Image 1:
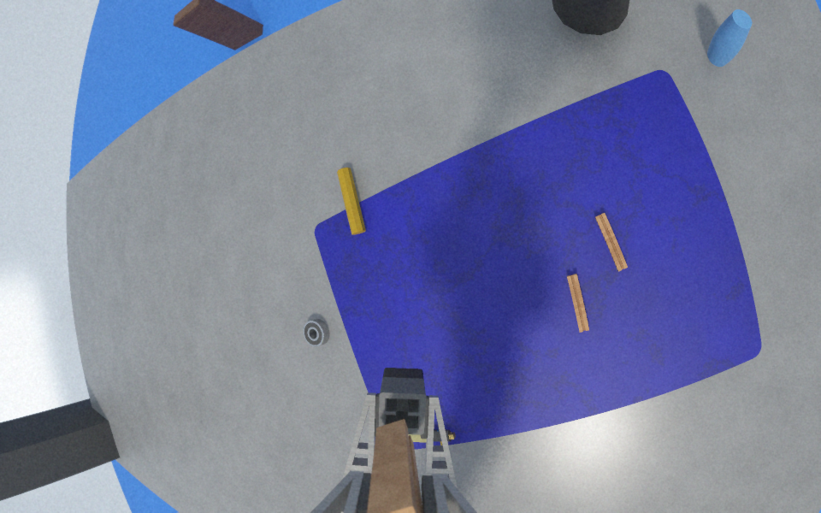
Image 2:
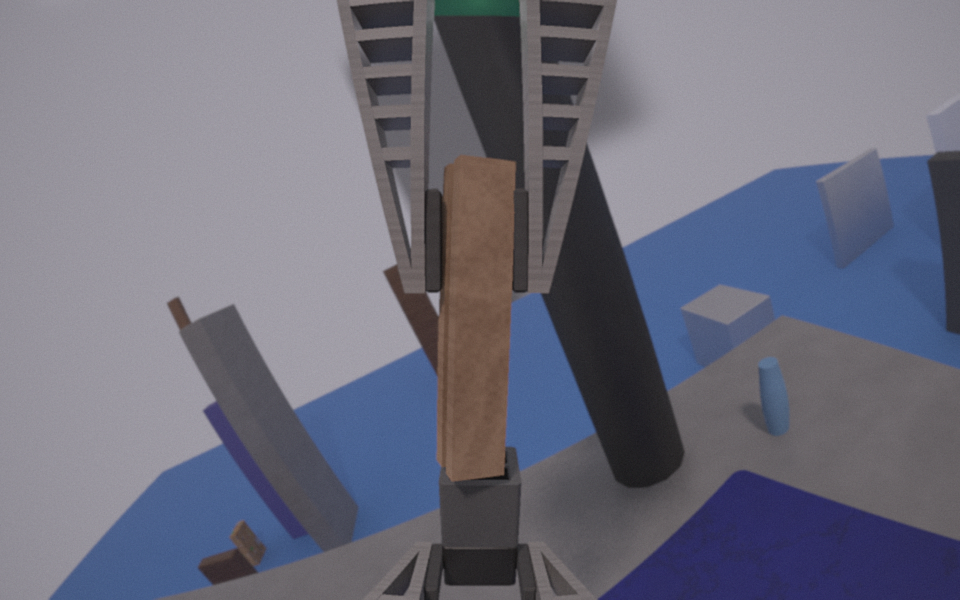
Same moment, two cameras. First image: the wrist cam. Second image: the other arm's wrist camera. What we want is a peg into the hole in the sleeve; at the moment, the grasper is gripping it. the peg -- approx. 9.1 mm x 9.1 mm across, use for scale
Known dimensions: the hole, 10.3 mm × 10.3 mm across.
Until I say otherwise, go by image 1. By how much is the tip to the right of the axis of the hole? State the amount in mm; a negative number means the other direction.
-1.8
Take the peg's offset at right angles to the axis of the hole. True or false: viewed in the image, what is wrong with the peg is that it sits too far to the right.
False
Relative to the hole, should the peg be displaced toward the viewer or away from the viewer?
Toward the viewer
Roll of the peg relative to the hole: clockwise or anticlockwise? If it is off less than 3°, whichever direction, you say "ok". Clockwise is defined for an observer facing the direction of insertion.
anticlockwise
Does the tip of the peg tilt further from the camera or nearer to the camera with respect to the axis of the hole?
further
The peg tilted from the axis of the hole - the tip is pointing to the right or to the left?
left
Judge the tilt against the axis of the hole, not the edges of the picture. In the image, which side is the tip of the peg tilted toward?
Left
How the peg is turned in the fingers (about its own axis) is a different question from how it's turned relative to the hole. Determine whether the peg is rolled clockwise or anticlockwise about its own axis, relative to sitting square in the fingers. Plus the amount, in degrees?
21° anticlockwise
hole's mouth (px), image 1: x=402, y=414
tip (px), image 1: x=395, y=435
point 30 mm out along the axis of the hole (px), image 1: x=400, y=464
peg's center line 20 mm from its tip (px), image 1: x=395, y=463
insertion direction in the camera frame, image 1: [-0.01, -0.03, 1.00]
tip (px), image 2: x=469, y=467
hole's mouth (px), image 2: x=479, y=464
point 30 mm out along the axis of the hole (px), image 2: x=479, y=307
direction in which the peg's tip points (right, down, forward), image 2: [-0.03, 1.00, 0.05]
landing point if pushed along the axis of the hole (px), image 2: x=469, y=482
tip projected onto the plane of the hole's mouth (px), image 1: x=395, y=431
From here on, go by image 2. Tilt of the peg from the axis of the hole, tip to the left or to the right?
left
